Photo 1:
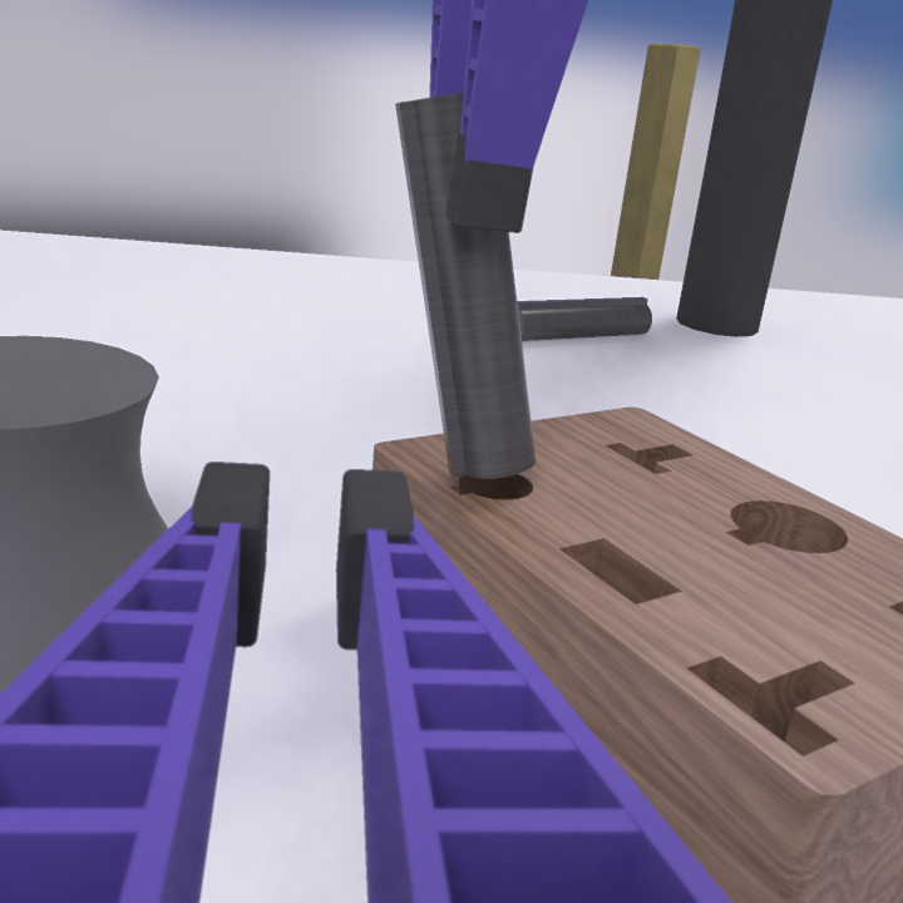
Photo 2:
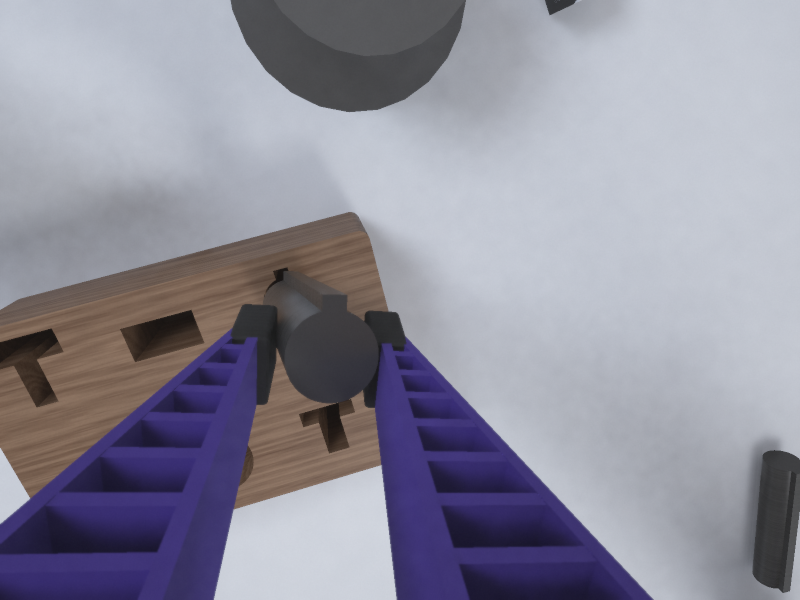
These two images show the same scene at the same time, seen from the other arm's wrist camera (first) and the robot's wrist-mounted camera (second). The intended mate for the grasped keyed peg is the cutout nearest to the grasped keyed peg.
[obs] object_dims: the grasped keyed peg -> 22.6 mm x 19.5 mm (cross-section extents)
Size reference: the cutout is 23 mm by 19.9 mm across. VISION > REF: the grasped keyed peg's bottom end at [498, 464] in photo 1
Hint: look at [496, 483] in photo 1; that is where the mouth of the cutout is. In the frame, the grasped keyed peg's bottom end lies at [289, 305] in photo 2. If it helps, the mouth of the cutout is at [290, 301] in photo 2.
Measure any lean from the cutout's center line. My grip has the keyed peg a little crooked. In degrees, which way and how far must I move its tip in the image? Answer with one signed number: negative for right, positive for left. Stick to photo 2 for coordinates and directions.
-6.2°
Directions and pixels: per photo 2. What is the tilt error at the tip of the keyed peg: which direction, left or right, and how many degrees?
Left, 6.2°
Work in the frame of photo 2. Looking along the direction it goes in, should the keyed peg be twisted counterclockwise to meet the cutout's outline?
Yes.
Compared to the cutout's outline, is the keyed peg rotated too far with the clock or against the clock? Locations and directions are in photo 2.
with
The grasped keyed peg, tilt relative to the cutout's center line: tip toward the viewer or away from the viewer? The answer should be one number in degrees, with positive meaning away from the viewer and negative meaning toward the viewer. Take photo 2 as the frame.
12.7
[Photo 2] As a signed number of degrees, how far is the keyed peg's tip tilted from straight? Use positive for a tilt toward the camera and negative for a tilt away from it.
-12.7°
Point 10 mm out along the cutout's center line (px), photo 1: [500, 448]
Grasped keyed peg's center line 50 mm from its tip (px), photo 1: [474, 274]
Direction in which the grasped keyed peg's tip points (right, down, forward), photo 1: [0.14, 0.94, 0.31]
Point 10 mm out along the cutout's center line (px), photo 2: [289, 309]
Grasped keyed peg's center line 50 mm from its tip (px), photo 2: [306, 326]
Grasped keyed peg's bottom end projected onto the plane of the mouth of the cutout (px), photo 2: [290, 301]
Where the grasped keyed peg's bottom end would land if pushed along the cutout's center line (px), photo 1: [496, 483]
